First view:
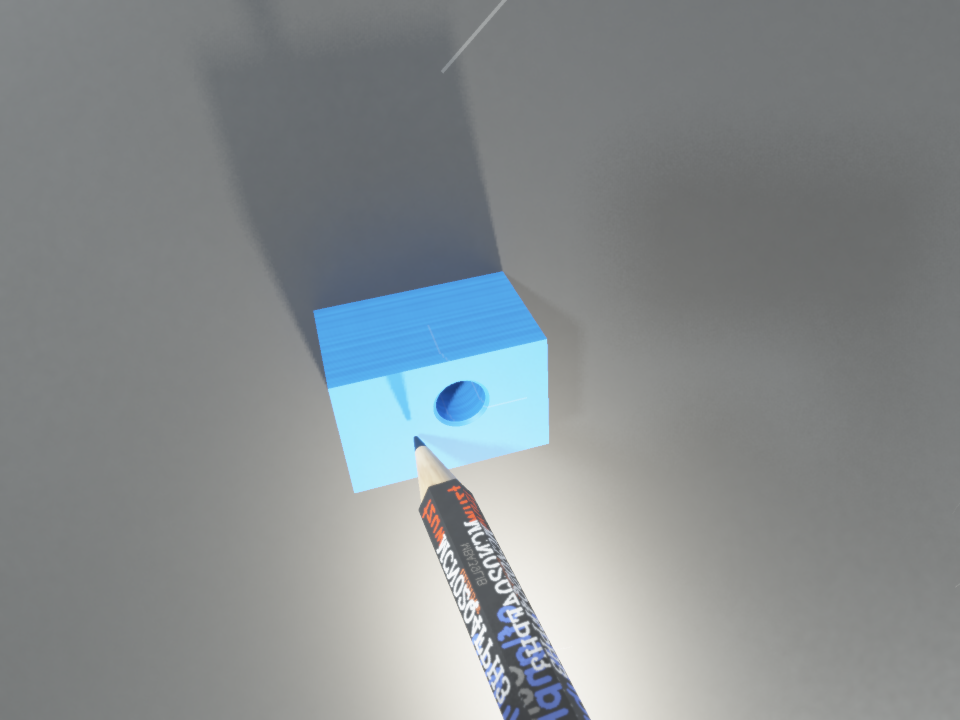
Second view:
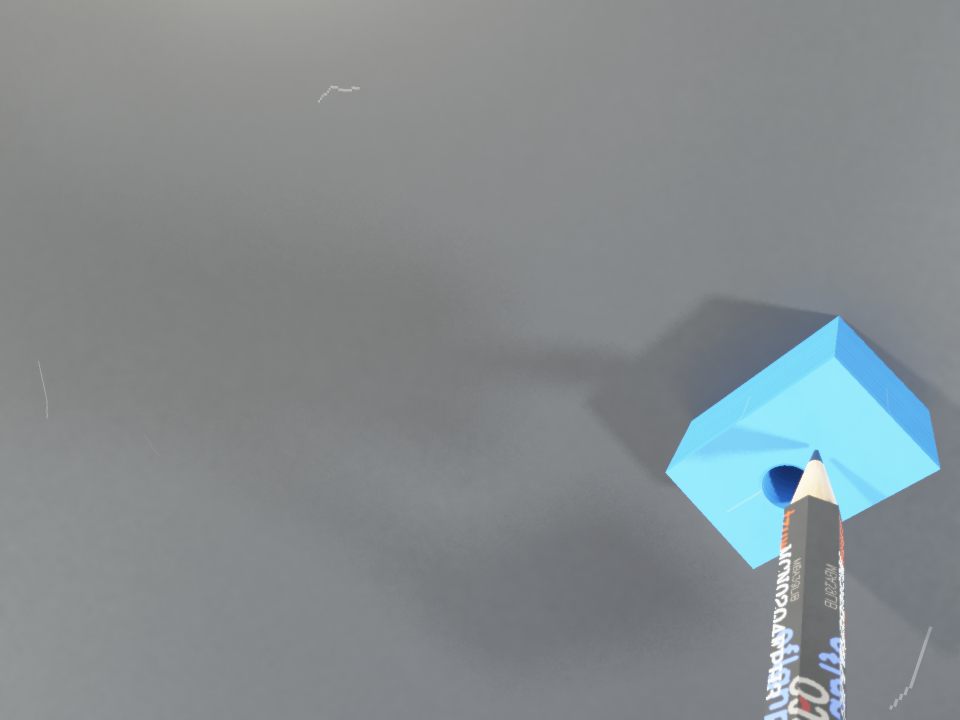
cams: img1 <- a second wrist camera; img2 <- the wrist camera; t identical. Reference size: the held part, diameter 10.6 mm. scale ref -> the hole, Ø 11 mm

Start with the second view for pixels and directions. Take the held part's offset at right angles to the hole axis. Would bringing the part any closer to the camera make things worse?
Yes

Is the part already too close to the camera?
Yes

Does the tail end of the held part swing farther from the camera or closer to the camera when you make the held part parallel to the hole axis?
Closer

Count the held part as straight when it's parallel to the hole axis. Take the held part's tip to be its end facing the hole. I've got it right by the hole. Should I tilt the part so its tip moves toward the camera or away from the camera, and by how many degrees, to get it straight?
Tip away from the camera, 7.3°

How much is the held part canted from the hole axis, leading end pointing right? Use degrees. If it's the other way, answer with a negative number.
-2.8

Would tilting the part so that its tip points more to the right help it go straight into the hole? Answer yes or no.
yes

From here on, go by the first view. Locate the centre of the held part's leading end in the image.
[415, 437]

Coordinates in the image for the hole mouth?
[461, 403]

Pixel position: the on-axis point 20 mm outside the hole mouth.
[488, 466]

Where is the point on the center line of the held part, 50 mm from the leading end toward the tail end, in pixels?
[495, 609]

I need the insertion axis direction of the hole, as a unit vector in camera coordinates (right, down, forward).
[-0.28, -0.56, 0.78]

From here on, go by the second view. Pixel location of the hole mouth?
[788, 489]

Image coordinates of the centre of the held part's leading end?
[816, 451]

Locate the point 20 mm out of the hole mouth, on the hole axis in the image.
[779, 537]

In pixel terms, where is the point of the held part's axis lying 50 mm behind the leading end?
[809, 630]

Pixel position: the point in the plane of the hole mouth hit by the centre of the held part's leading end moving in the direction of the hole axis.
[816, 447]

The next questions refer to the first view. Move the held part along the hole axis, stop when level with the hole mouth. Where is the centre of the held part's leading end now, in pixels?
[413, 431]

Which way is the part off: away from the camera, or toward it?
away

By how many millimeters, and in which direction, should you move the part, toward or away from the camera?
2.7 mm toward the camera
